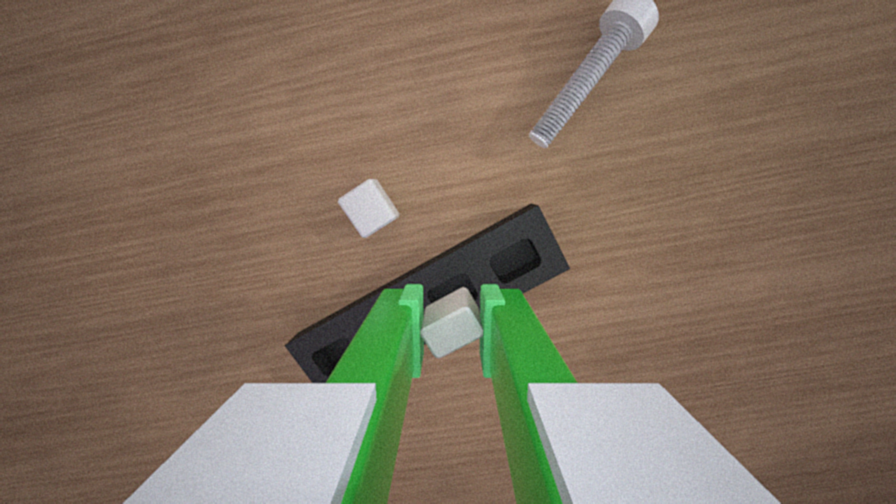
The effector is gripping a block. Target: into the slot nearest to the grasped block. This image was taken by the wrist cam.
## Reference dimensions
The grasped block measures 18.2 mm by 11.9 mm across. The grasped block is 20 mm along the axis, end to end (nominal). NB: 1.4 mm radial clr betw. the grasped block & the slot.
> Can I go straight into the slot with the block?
Not yet. Move the block 2.6 mm away from the viewer. Then push it straight in.
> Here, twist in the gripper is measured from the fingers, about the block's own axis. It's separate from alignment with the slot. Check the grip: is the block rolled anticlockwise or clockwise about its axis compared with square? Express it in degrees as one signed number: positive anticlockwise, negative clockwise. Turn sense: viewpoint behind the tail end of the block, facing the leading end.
30
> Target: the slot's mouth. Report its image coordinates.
(452, 295)
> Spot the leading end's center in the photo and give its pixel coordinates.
(452, 309)
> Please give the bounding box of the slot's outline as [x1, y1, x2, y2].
[424, 270, 480, 318]
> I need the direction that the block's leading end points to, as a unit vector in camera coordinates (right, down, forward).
[0.00, -0.21, 0.98]
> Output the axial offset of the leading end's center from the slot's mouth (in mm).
21.8
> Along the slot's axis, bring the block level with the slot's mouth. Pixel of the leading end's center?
(452, 289)
